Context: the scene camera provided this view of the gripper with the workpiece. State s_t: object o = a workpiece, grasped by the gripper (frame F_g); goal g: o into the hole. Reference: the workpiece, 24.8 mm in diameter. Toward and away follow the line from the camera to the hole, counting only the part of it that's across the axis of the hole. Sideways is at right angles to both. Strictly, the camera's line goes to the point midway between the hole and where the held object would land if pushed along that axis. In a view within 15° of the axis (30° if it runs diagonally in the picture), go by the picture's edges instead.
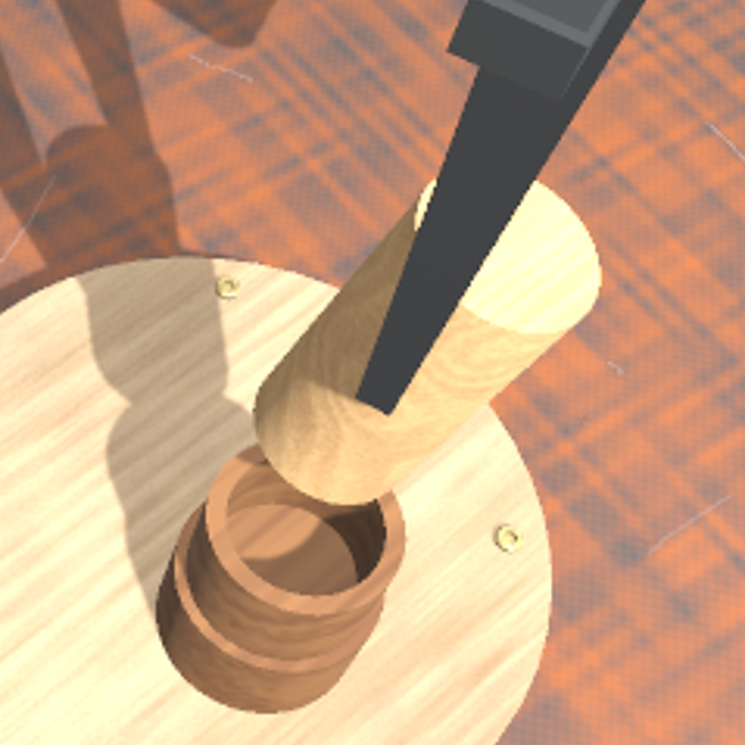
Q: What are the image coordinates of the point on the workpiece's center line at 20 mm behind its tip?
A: (394, 363)
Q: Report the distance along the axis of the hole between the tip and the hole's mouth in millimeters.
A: 18.3 mm
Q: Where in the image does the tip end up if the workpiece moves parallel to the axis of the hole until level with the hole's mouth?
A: (301, 487)
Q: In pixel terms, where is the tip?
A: (330, 430)
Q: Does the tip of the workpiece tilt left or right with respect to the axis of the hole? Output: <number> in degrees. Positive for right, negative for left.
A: -11
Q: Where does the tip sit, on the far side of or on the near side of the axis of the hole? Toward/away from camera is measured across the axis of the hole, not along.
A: Far side
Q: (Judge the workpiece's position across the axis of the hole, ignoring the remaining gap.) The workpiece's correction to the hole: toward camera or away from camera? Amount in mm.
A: Toward camera, 5.6 mm.
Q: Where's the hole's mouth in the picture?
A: (305, 523)
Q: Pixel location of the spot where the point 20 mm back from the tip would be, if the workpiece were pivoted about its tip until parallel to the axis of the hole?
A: (366, 357)
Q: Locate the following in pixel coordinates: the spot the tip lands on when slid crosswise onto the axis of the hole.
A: (335, 467)
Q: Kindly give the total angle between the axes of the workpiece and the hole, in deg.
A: 12
